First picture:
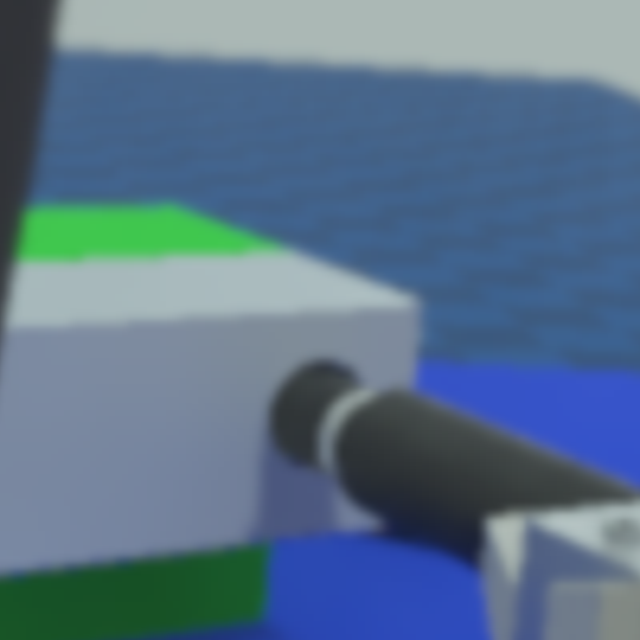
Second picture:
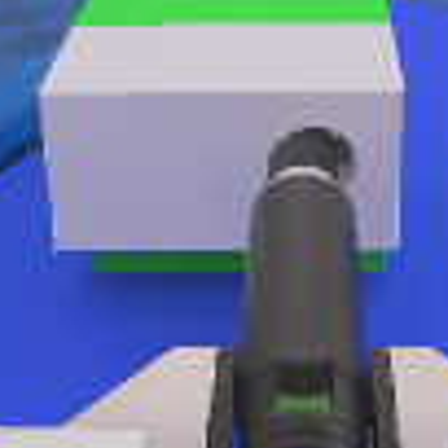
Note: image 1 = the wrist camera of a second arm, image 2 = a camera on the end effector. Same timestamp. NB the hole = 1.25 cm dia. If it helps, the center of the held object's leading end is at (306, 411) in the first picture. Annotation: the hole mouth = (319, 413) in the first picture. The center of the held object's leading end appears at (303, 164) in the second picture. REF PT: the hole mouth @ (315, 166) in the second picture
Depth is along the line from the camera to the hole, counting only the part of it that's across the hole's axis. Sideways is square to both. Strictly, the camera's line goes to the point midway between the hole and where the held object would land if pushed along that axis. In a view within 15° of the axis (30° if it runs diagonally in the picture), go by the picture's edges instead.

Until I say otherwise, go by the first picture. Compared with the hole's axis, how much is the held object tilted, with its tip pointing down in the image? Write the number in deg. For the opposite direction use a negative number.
0

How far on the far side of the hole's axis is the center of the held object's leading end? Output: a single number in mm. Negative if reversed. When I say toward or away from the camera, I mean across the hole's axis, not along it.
-1.9

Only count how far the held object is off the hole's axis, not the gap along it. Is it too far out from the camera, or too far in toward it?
Too far in toward the camera, 1.9 mm.
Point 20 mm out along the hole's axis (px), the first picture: (410, 457)
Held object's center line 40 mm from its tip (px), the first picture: (500, 503)
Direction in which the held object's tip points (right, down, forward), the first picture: [-0.60, -0.21, 0.77]
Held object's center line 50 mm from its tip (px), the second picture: (303, 345)
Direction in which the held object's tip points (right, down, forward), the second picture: [0.00, -0.49, 0.87]
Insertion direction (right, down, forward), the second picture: [0.00, -0.49, 0.87]
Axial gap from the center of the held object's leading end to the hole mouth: 0.1 mm
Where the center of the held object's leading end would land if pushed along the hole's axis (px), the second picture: (303, 164)
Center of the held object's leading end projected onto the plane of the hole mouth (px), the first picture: (305, 411)
